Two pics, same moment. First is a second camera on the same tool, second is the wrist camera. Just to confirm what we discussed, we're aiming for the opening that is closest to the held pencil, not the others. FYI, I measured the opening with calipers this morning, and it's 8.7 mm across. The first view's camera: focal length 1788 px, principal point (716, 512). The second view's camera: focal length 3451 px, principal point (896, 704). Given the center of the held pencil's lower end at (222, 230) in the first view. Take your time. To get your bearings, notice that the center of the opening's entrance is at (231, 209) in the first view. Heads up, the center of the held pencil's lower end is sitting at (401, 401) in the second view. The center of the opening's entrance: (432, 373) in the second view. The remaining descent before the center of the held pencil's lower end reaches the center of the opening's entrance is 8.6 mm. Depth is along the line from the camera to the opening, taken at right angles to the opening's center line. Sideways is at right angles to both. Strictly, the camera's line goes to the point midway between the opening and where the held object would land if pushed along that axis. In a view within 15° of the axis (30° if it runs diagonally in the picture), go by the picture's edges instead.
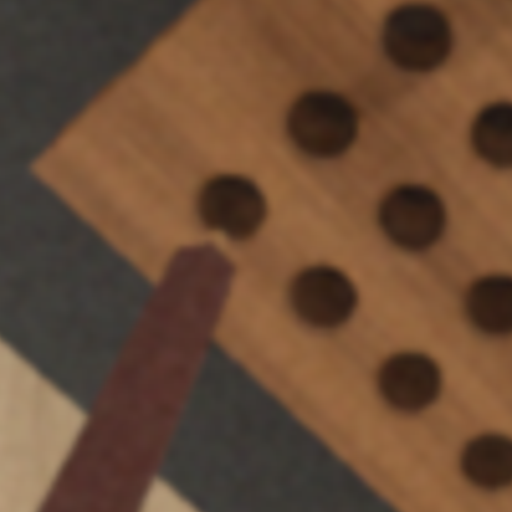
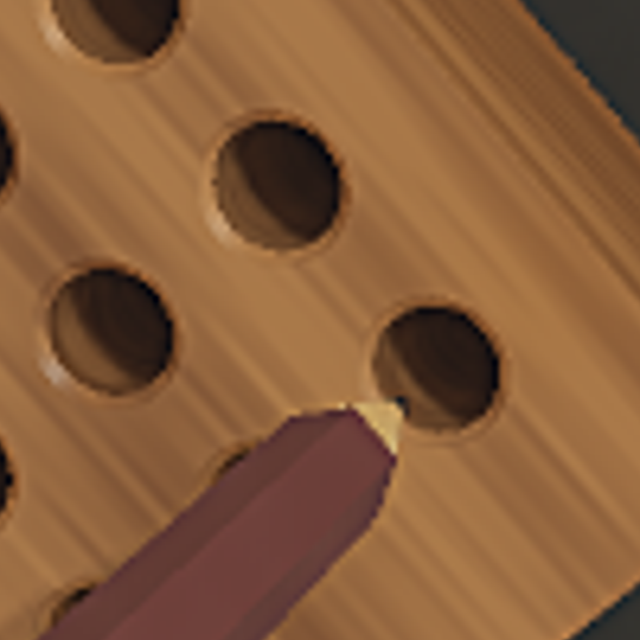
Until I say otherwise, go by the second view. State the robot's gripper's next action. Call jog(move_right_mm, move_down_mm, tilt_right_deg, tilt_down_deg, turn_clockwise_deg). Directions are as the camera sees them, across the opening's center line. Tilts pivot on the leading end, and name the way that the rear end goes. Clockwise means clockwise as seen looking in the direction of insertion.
jog(0.0, 0.2, 0, 0, 0)
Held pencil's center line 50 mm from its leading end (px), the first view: (150, 385)
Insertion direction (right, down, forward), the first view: [-0.11, -0.43, 0.89]
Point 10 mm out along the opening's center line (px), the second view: (395, 409)
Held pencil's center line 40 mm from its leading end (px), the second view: (217, 581)
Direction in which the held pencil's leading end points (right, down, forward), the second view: [0.11, -0.32, 0.94]
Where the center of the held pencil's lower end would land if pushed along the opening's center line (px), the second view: (433, 370)
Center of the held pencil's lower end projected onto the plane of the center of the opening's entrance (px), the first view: (231, 210)
